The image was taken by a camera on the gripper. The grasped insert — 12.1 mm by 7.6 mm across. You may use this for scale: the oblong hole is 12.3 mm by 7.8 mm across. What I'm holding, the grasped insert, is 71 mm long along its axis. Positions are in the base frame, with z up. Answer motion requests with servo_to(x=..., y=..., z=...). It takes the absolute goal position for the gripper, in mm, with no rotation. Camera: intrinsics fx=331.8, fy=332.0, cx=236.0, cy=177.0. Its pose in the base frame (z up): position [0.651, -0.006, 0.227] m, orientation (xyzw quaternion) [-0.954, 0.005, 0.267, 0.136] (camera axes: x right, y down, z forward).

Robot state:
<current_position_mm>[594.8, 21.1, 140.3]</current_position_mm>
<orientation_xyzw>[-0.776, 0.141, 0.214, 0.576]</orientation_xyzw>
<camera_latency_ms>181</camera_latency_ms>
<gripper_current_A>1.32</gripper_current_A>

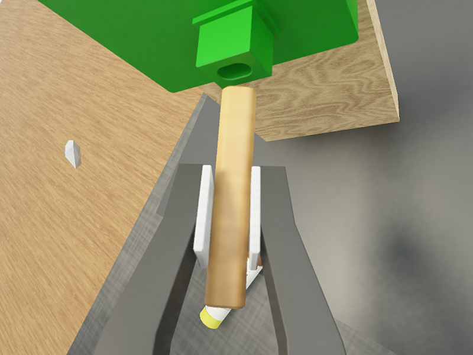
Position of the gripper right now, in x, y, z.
[594.8, 21.1, 140.3]
